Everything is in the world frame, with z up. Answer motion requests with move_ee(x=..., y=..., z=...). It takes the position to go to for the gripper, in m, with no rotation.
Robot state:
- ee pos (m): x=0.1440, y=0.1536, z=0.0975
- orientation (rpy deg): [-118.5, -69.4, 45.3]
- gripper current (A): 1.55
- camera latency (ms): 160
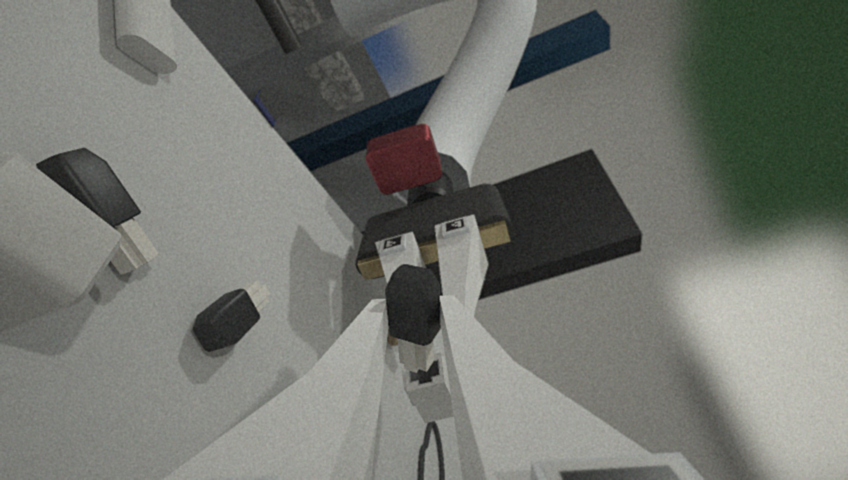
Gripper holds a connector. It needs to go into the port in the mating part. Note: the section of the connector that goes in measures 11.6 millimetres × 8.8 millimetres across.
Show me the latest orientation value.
[-118.5, -69.4, 45.3]
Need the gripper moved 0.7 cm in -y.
move_ee(x=0.1440, y=0.1466, z=0.0975)
